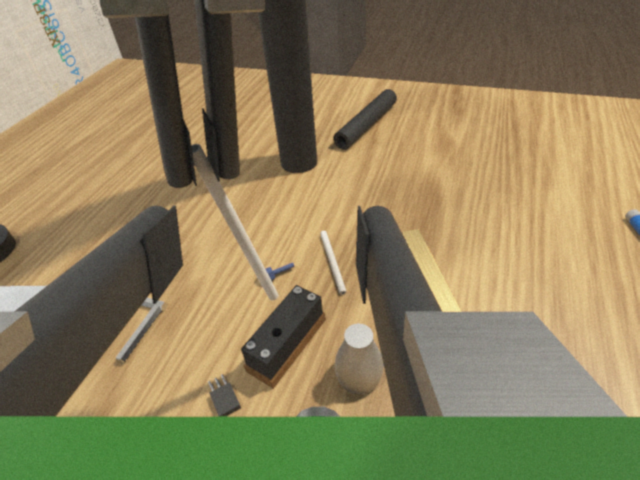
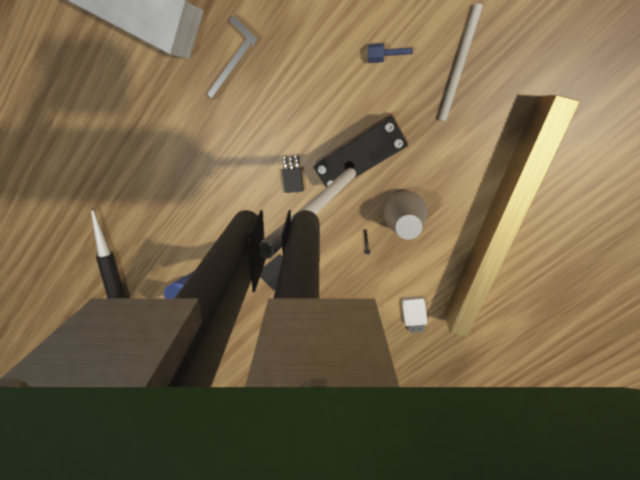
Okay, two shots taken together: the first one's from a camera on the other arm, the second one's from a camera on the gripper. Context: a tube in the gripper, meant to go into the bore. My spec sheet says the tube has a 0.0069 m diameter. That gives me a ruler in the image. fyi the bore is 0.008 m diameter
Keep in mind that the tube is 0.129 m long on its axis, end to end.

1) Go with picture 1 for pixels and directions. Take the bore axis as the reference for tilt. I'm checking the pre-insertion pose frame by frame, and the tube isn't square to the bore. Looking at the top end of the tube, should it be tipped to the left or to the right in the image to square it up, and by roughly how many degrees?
To the right, about 10°
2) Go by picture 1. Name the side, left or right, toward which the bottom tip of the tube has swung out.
right
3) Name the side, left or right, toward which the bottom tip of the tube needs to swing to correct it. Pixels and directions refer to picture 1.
left
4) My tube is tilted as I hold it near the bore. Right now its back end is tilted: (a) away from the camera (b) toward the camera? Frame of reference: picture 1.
b
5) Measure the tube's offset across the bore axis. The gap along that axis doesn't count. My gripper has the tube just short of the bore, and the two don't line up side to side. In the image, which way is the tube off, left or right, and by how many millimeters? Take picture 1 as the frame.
Right, 3.3 mm
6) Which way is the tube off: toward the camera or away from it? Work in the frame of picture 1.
Away from the camera, 2.2 mm.
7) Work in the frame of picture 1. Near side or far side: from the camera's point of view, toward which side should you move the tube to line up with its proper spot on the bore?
Near side
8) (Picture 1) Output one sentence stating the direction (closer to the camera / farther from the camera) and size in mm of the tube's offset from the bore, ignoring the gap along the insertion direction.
The tube is 2.2 mm farther from the camera.
